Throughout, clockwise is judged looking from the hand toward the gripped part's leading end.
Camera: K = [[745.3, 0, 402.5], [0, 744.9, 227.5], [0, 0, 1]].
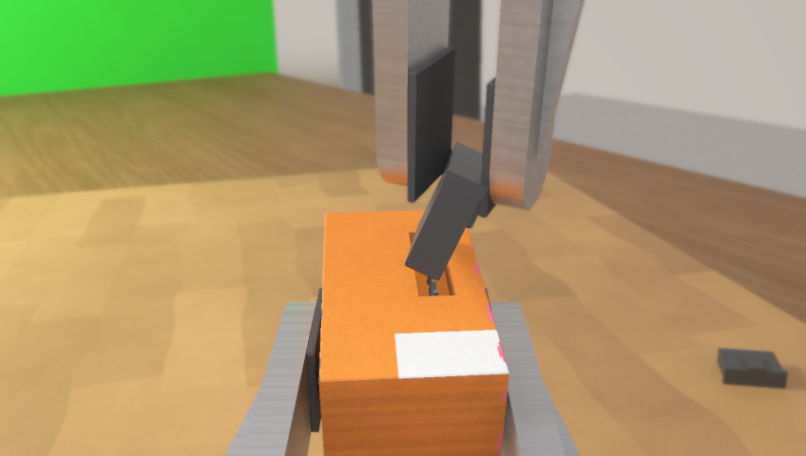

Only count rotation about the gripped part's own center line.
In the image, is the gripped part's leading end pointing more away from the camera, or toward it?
away
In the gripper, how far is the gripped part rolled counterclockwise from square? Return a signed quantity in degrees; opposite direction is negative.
18
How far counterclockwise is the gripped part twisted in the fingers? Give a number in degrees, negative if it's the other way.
18
